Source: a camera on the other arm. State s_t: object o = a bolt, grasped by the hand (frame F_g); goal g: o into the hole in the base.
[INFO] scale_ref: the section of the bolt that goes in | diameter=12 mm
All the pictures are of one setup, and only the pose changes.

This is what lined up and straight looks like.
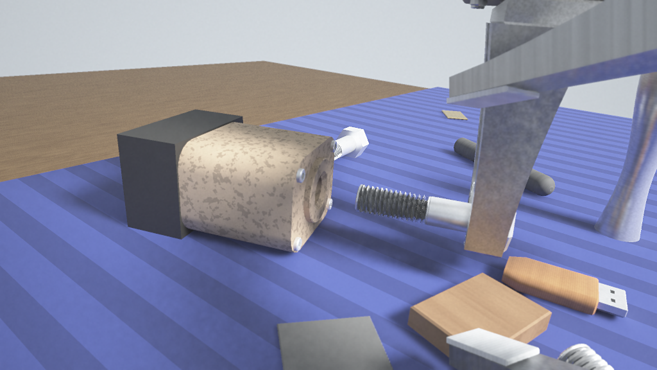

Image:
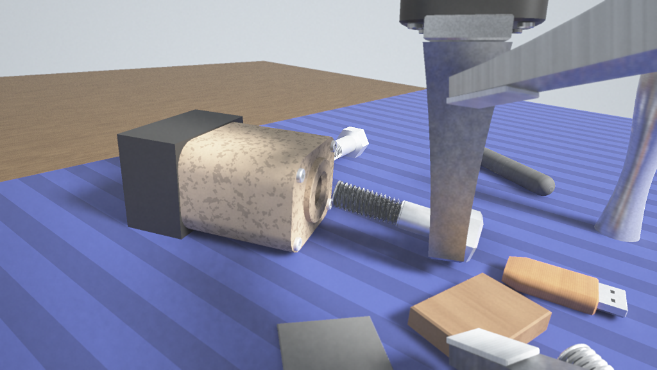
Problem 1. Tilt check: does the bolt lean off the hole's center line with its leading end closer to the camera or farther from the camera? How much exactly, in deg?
3.1 deg closer
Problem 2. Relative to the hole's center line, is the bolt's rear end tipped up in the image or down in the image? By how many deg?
7.0 deg down
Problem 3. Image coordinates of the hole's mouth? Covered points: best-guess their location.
(321, 190)
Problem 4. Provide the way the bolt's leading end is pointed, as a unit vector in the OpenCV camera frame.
[-0.93, -0.29, 0.20]
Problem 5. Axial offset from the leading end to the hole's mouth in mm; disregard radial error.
6 mm

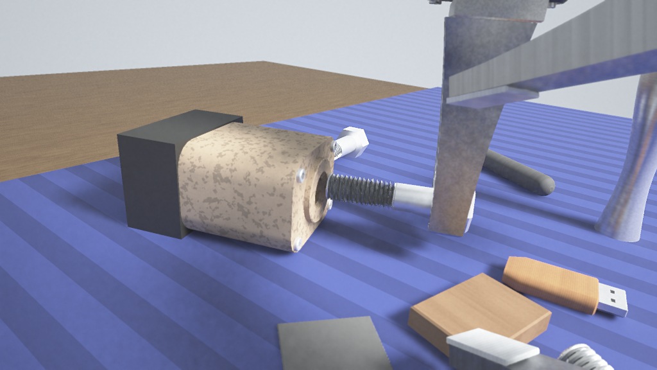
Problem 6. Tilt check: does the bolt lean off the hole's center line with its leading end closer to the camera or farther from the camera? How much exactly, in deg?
3.4 deg closer
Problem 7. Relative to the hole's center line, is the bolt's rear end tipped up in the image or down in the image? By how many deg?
1.6 deg up
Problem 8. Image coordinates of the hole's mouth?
(321, 190)
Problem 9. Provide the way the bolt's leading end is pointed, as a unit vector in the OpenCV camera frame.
[-0.97, -0.15, 0.20]
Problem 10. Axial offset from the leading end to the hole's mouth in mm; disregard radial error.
2 mm

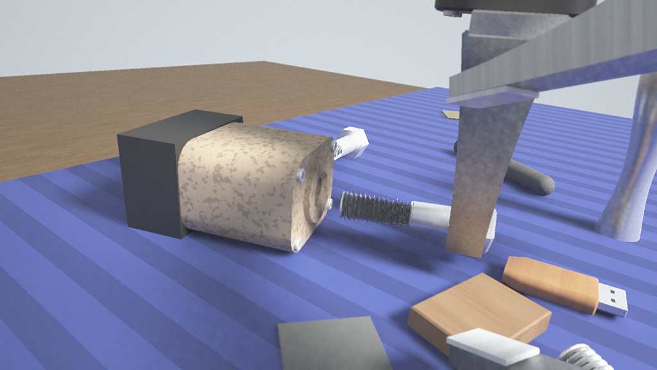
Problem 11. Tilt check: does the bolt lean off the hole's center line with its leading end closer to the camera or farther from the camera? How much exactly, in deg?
5.1 deg closer
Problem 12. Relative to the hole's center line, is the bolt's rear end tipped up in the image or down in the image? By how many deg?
2.4 deg up
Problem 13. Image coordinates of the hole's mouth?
(321, 190)
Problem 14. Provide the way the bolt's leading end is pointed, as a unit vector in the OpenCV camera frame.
[-0.98, -0.14, 0.17]
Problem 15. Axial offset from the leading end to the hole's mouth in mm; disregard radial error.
10 mm

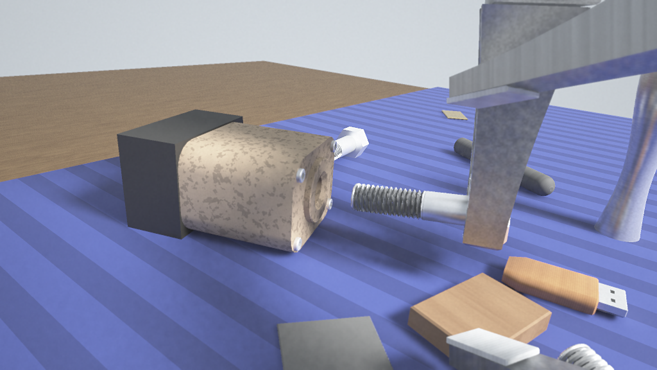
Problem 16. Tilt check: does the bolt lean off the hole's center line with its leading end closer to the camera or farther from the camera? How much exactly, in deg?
5.9 deg farther
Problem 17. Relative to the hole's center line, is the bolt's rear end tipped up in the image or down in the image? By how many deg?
3.2 deg up
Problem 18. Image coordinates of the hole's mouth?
(321, 190)
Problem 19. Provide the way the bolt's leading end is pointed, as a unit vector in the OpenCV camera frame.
[-0.93, -0.11, 0.35]
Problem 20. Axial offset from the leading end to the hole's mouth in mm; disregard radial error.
15 mm

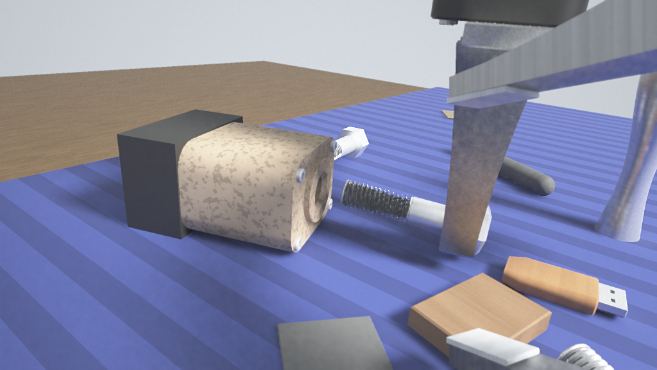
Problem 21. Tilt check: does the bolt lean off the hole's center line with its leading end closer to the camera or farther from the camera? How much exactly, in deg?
4.0 deg closer
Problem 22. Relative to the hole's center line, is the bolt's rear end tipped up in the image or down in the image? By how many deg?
4.7 deg down
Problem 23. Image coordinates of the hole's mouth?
(321, 190)
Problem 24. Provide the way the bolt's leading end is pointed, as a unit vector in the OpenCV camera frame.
[-0.95, -0.25, 0.19]
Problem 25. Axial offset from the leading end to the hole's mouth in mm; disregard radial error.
9 mm

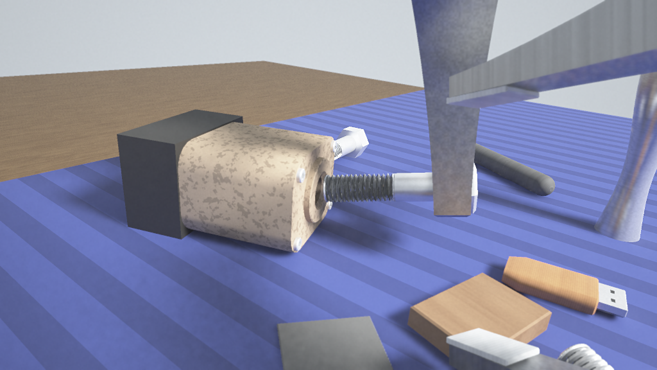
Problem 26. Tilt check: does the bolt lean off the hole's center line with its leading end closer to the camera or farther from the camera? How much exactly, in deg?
1.2 deg closer
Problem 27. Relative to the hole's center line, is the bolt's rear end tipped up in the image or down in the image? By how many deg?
10.9 deg up
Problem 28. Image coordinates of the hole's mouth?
(321, 190)
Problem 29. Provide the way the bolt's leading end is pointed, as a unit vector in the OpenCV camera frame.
[-0.97, 0.02, 0.23]
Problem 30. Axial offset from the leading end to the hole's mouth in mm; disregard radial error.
2 mm
